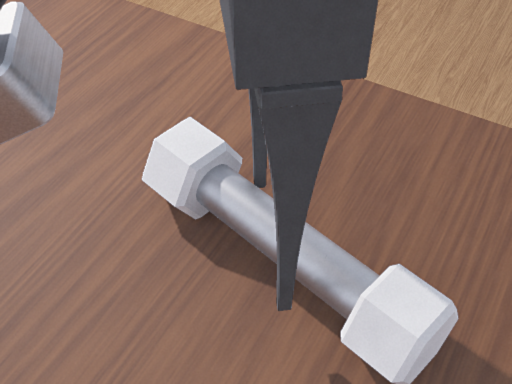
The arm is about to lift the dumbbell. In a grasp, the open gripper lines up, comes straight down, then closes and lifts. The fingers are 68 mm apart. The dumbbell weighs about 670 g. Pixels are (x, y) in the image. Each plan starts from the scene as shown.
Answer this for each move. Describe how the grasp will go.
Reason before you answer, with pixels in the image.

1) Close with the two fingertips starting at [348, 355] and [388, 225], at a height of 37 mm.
Way in: clear.
The fingers overlap it by 4 mm from their tips.
They meet a corner or a slope.
That's too steep for friction to hold.
Answer: It slips out as the fingers close.

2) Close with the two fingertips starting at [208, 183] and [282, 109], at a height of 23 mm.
Way in: a finger hits the dumbbell at [202, 158].
Answer: A finger hits the dumbbell on the way in.
